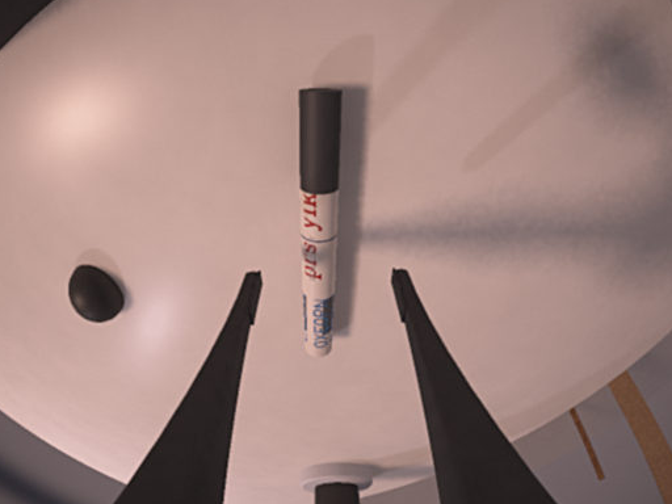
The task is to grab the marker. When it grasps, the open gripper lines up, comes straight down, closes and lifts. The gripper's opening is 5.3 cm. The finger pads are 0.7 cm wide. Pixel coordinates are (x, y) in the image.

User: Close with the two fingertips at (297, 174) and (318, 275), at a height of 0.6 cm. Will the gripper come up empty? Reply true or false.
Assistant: true
